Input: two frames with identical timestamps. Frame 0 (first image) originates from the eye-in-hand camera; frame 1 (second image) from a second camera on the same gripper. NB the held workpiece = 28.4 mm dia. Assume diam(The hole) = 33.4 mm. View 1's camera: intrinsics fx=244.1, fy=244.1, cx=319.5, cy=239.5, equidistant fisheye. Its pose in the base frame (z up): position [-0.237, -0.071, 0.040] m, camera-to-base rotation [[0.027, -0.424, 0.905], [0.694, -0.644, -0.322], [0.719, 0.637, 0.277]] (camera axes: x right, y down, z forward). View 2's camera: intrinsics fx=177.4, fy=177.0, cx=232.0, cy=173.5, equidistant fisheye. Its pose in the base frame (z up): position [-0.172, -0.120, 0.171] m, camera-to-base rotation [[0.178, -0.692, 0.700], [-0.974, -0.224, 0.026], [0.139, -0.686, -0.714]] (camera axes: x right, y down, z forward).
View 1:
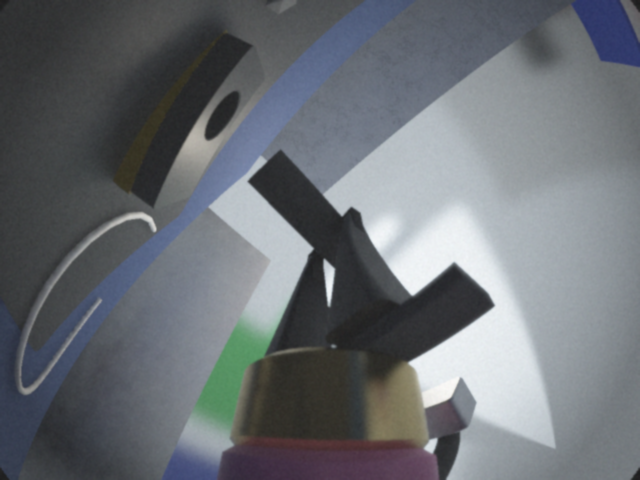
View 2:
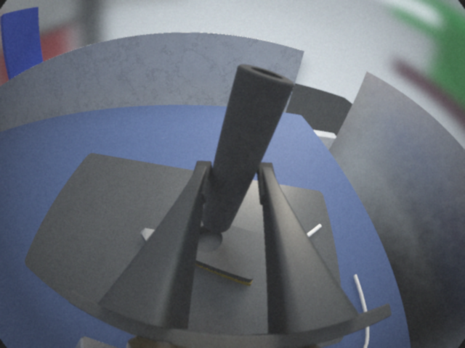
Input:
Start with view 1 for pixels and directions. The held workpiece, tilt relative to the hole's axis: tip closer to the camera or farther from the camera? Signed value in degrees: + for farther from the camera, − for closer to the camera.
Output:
-5
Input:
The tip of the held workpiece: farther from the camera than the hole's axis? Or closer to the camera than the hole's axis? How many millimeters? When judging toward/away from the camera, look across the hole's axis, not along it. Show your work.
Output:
View 1: tip at (263, 165), hole at (223, 115)
View 2: tip at (216, 219), hole at (206, 238)
Let g be the gap along the axis, d the offset away from view 1's camera, and s the offset downward in view 1
s ≈ 12.1 mm
In view 1 it looks 37.0 mm out along the axis: 0.94 g + 0.35 d - 0.01 s = 37.0
In view 2 it looks 13.5 mm across the axis (right is positive): 0.64 d + 0.76 s = 13.5
Solving: g = 37.0 mm, d = 6.7 mm
Final answer: 6.7 mm farther
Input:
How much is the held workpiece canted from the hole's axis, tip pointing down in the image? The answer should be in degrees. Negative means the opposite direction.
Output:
-13
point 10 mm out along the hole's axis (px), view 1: (236, 123)
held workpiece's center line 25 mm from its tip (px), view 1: (291, 194)
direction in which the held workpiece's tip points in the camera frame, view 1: [-0.65, -0.67, -0.36]
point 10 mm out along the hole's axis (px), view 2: (205, 234)
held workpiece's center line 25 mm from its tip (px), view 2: (222, 204)
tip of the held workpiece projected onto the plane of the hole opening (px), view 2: (219, 237)
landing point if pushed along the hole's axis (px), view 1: (215, 134)
